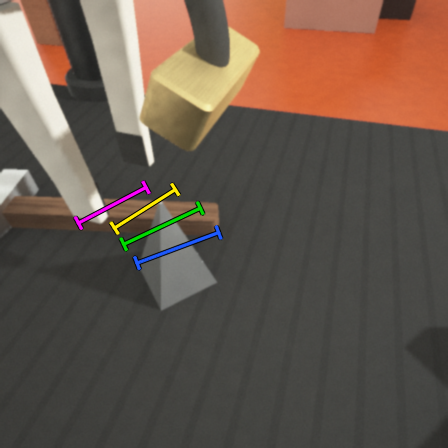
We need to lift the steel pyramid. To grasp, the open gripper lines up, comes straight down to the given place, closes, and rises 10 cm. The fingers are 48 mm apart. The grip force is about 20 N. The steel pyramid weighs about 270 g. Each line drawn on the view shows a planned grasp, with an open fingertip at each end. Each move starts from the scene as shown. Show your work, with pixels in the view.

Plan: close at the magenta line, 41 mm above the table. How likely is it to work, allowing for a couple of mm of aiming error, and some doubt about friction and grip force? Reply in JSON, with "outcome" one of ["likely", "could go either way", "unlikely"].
Open fingertips: [78, 223] and [146, 187]
Way in: clear.
Between the pads: nothing. They close 25 mm to the side of it.
Answer: {"outcome": "unlikely"}

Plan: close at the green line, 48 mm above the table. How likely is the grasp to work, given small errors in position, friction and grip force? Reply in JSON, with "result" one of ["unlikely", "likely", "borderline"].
Open fingertips: [123, 244] and [200, 208]
Way in: clear.
The fingers overlap it by 17 mm from their tips.
Width at the pads: 11 mm
Once gripped, the pads press on it about 15° from head-on.
Weight: about 270 g
Center of mass: [173, 258], 0 mm horizontally from the middle of where it's gripped
The pads can hold that.
Answer: {"result": "likely"}
